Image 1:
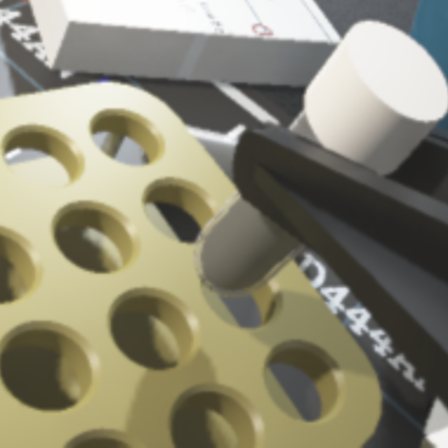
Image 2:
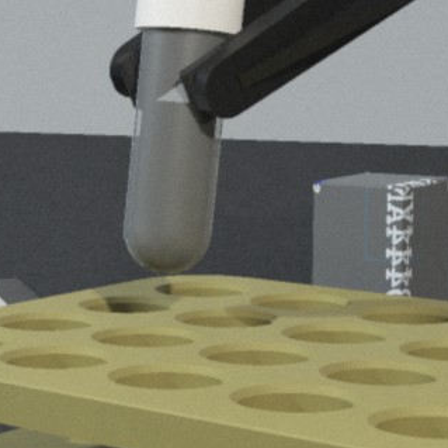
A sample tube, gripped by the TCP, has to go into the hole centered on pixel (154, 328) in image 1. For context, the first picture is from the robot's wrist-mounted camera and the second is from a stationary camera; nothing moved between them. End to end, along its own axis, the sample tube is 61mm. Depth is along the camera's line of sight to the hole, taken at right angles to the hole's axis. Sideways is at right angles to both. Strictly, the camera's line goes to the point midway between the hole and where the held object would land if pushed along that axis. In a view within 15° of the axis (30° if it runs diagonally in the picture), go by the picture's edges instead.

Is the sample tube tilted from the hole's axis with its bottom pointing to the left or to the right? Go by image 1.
left
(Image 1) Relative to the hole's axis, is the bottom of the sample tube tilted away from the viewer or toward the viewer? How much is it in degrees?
4° away
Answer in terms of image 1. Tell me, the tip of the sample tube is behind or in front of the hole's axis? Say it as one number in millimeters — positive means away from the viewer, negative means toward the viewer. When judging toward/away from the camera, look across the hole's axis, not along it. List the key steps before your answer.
Image 1: bottom at (215, 274), hole at (154, 328)
Image 2: bottom at (163, 273), hole at (227, 318)
Let g be the gap along the axis, d the offset away from image 1's camera, and s the offset to the right in image 1
s ≈ 3.3 mm
In image 1 it looks 15.3 mm out along the axis: 0.67 g + 0.74 d - 0.01 s = 15.3
In image 2 it looks 8.8 mm out along the axis: 0.98 g + 0.03 d + 0.17 s = 8.8
Solving: g = 8.0 mm, d = 13.5 mm
Final answer: +13.5
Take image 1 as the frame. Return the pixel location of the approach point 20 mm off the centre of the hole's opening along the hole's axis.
(200, 267)
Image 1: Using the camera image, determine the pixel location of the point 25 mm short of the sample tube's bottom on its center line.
(283, 205)
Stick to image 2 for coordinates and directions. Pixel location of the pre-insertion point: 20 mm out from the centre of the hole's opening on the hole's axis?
(227, 216)
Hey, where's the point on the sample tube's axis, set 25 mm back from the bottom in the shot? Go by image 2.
(175, 147)
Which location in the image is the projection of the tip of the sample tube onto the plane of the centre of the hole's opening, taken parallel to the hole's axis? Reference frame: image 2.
(163, 312)
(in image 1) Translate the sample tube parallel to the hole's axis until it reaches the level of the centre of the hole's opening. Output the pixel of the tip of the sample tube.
(197, 297)
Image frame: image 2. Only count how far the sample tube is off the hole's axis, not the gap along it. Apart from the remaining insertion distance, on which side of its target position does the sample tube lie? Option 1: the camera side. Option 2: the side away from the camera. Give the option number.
2
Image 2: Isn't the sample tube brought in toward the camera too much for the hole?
No
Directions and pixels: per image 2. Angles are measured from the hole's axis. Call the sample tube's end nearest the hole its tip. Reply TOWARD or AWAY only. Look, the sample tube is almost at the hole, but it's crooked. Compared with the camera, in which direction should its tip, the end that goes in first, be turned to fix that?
AWAY
